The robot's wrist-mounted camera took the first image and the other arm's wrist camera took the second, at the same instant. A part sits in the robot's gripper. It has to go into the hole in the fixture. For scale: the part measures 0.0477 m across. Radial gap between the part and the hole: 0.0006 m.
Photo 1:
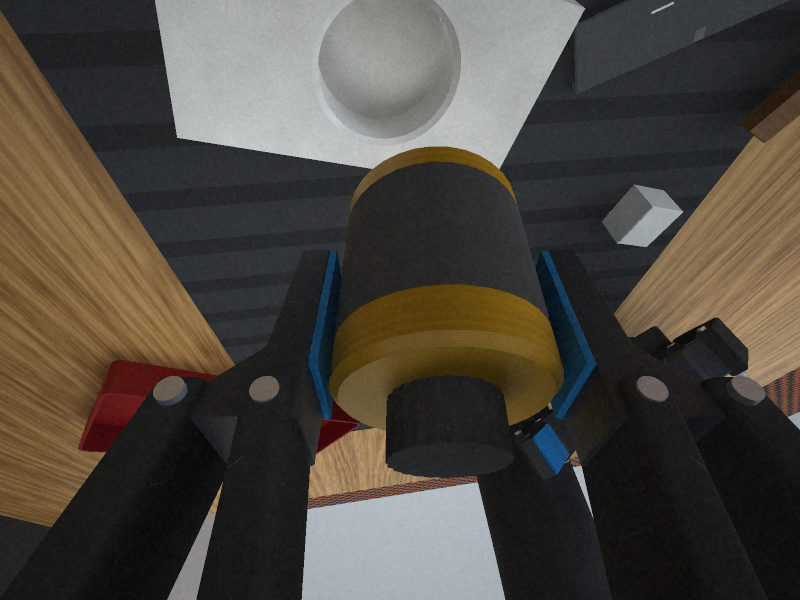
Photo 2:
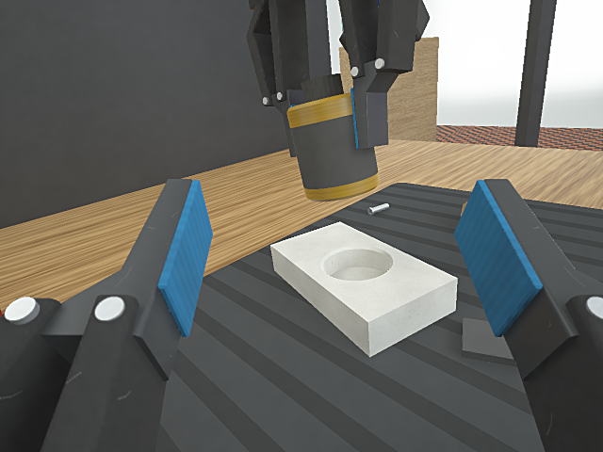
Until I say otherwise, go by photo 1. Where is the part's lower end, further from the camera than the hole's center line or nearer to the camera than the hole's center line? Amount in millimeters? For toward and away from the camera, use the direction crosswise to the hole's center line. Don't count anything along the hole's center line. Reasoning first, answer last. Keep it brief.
Photo 1: leading end at [431, 216], hole at [388, 77]
Photo 2: leading end at [342, 191], hole at [356, 261]
Let g be the gap along the axis, d the offset away from photo 1's camera, and s the offset to the right in photo 1
s ≈ -0.1 mm
In photo 1 it looks 37.7 mm out along the axis: 0.4 g + 0.91 d = 37.7
In photo 2 it looks 45.0 mm out along the axis: 0.88 g - 0.45 d - 0.18 s = 45.0
Solving: g = 59.0 mm, d = 15.5 mm
Final answer: 15.5 mm further
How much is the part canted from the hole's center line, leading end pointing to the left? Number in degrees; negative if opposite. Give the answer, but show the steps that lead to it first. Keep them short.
Leading end at [431, 216]
50 mm back along its center line: [442, 370]
If it were straight, that would be at [477, 368]
The difference has a component of 34.1 px to the left
At about 4.63 px/mm, that's 34.1 / 4.63 = 7.4 mm
Its rear end leans asin(7.4 / 50) = 9° that way, so its leading end points to the right
Final answer: -9
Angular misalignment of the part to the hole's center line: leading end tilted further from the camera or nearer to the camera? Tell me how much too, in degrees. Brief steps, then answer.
If it were straight, the part would be seen about 43° from end-on
It's seen about 41° from end-on
Its rear end leans 43 - 41 = 2° nearer to the camera, so its leading end points further from the camera
Final answer: 2° further
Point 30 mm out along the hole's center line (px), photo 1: [401, 120]
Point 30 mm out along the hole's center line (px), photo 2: [353, 224]
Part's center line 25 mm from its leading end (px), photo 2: [335, 152]
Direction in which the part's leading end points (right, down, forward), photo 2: [0.22, 0.94, 0.27]
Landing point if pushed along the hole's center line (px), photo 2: [348, 271]
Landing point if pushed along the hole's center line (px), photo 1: [400, 116]
